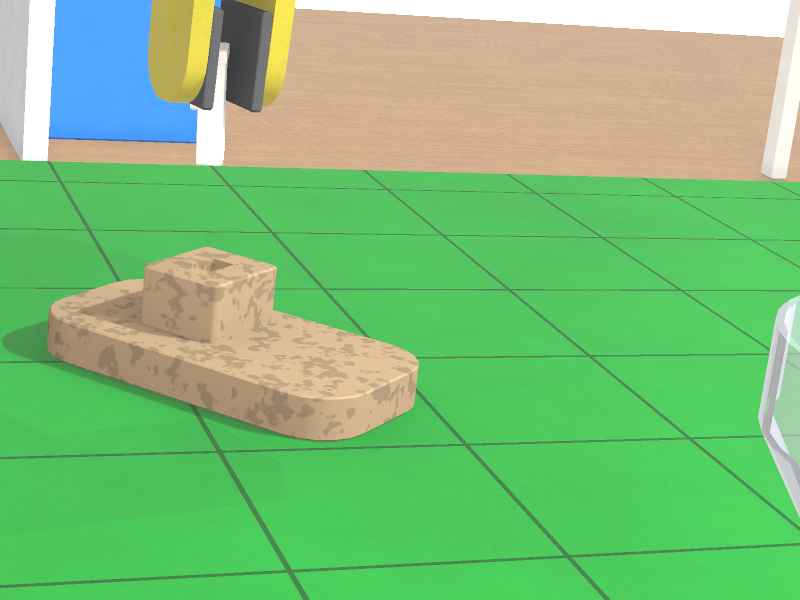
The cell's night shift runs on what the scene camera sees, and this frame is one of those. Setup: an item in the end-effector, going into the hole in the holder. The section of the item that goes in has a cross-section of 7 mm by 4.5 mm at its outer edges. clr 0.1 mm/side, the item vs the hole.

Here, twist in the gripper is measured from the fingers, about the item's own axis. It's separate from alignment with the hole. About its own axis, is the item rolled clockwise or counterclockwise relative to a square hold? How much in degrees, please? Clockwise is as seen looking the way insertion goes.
Clockwise, 28 degrees

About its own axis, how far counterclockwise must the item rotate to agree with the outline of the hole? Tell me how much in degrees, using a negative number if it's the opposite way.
-33

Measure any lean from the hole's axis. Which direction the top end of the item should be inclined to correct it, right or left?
It should be inclined to the right.

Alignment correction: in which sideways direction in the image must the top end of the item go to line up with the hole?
Right

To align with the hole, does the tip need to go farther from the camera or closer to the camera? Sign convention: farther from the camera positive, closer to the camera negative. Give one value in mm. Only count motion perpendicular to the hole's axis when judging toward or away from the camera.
2.6

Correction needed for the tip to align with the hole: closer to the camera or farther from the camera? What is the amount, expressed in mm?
Farther, 2.6 mm

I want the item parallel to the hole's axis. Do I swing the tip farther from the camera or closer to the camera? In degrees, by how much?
Closer, 1 degree

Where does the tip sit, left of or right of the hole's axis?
Left

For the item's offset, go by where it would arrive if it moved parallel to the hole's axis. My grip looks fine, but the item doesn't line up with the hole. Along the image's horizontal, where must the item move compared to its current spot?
To the right of it.

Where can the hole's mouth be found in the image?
(211, 265)

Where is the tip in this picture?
(210, 161)

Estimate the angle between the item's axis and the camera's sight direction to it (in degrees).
76 degrees

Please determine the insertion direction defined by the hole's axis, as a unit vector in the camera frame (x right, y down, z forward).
[-0.11, 0.95, 0.29]

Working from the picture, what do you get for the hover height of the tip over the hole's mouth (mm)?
19.6 mm

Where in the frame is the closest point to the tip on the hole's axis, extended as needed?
(220, 158)

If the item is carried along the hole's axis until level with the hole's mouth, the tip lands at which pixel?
(201, 268)
